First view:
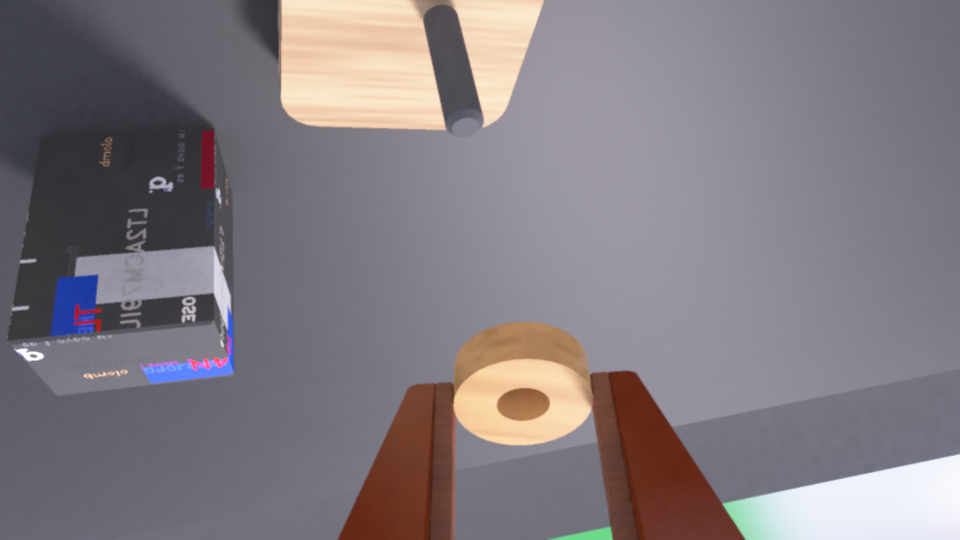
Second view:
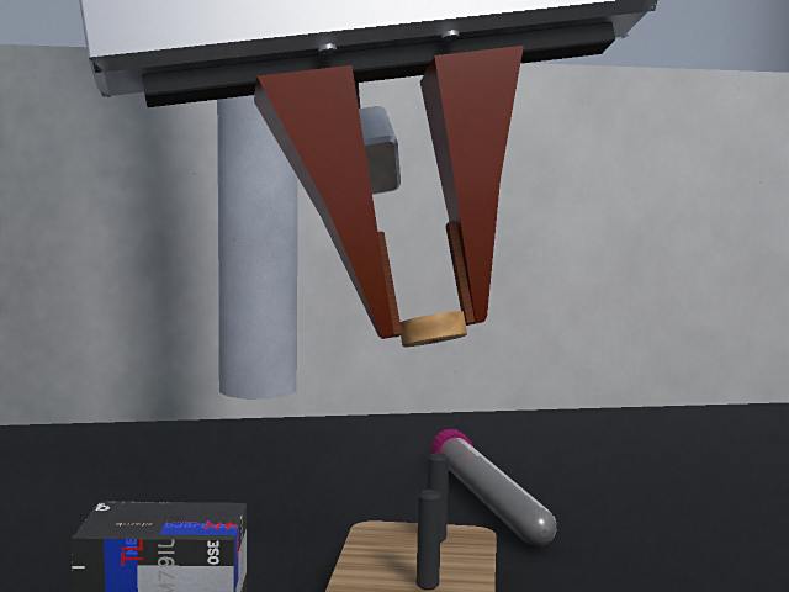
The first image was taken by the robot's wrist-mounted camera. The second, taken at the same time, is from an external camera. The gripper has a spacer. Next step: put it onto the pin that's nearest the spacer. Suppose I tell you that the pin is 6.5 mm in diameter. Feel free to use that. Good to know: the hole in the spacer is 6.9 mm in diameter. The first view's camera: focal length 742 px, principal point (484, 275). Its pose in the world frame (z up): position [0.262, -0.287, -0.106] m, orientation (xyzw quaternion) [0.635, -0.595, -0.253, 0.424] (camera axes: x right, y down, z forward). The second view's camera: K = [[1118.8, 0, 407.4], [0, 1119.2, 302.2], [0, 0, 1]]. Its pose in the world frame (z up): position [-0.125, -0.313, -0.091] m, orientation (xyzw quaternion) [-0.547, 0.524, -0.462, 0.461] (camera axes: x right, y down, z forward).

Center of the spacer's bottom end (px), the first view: (520, 366)
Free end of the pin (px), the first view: (465, 127)
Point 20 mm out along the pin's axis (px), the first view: (488, 225)
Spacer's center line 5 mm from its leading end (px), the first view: (522, 395)
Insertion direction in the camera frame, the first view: [-0.18, -0.84, 0.51]
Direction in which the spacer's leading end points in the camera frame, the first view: [-0.02, -0.68, 0.73]
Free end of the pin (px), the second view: (430, 492)
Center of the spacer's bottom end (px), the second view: (434, 341)
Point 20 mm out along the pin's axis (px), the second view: (431, 422)
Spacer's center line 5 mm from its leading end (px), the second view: (431, 322)
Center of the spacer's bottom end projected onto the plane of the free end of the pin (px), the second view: (431, 493)
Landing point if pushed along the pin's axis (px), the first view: (466, 132)
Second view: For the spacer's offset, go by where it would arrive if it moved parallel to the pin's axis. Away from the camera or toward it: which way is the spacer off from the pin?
toward
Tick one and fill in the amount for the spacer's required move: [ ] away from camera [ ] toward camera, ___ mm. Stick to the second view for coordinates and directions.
Away from camera, 1.1 mm
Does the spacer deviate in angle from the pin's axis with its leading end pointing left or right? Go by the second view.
Right
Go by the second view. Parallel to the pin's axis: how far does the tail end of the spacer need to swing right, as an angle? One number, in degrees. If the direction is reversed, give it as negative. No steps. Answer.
12
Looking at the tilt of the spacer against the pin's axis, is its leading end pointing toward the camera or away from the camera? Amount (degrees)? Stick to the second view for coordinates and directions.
14° toward
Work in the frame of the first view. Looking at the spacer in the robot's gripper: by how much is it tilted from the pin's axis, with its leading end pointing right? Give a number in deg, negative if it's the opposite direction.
7
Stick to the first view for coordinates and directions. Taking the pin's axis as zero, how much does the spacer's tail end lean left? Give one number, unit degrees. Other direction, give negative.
7
